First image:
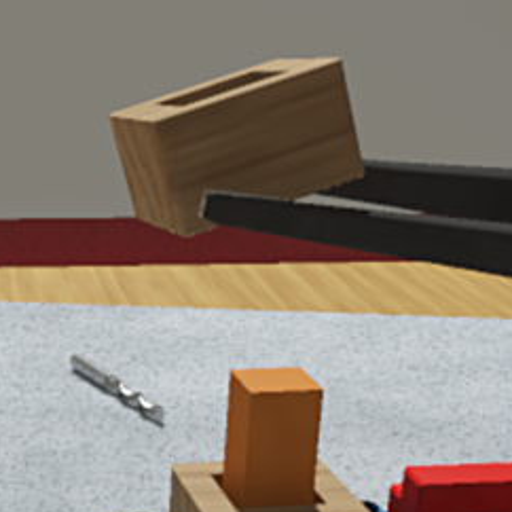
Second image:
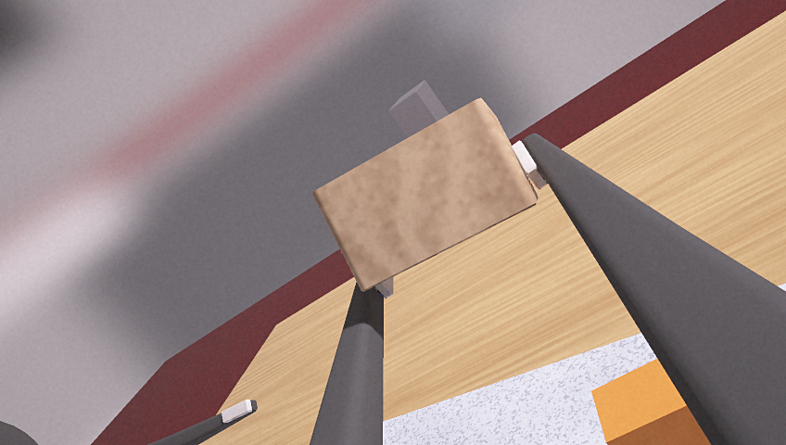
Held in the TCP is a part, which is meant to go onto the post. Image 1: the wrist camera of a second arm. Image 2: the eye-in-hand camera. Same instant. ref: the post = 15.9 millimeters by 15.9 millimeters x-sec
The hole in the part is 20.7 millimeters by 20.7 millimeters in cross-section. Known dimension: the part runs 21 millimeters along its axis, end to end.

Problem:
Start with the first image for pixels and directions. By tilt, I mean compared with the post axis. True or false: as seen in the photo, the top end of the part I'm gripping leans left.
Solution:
True
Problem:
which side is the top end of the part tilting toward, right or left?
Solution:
left
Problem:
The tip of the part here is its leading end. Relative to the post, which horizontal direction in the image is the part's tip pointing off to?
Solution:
Right
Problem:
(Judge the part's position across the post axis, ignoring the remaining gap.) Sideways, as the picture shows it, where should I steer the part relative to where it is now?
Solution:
Further right
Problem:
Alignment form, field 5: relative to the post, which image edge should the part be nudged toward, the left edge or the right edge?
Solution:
Right edge
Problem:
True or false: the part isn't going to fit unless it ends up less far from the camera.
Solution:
False
